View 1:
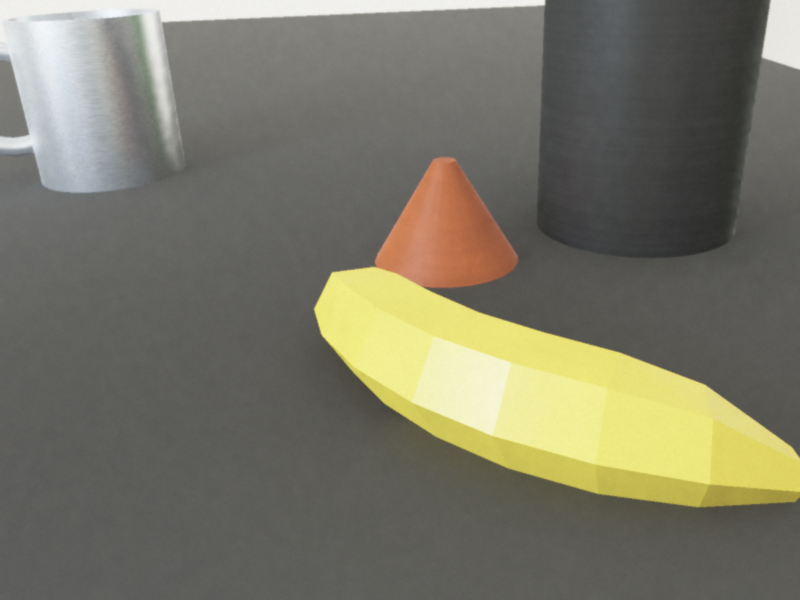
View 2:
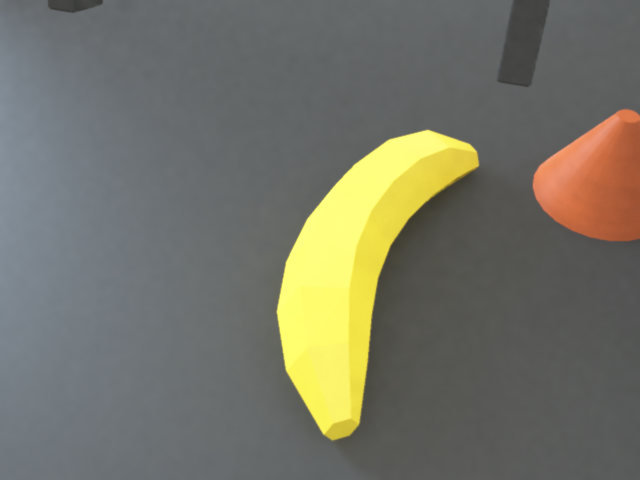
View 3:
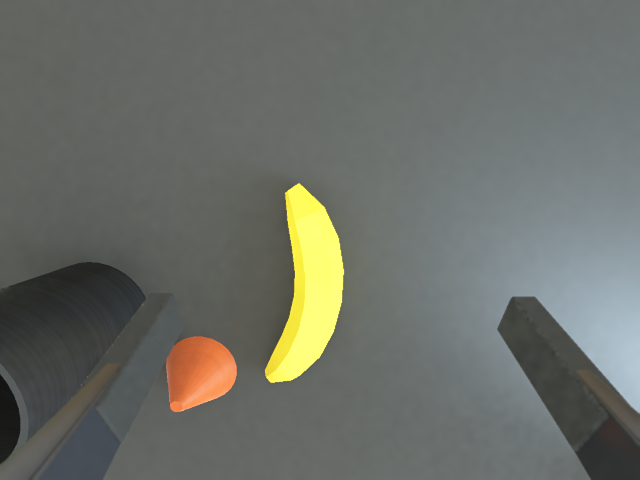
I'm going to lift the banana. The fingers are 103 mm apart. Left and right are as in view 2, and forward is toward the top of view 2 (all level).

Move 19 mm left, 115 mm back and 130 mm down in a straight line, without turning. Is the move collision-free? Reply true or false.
false
